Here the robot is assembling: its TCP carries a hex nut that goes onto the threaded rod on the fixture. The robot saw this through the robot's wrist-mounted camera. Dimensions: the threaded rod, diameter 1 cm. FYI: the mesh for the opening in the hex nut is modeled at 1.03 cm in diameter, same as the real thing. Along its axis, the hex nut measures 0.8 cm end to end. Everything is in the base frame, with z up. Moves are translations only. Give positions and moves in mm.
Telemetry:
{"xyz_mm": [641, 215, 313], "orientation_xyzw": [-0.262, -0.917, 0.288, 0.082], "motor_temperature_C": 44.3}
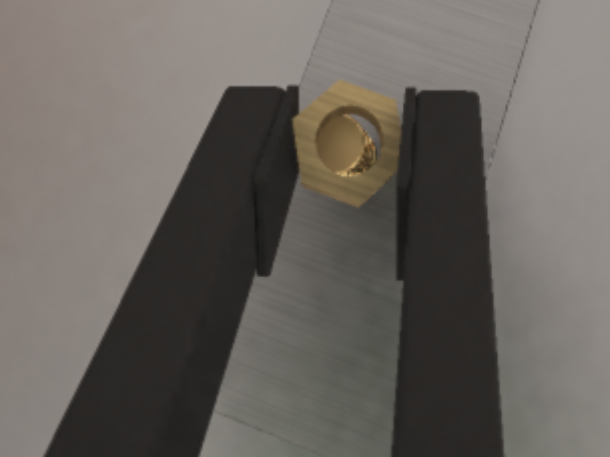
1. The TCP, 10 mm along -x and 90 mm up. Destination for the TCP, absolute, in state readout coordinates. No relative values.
[631, 215, 403]
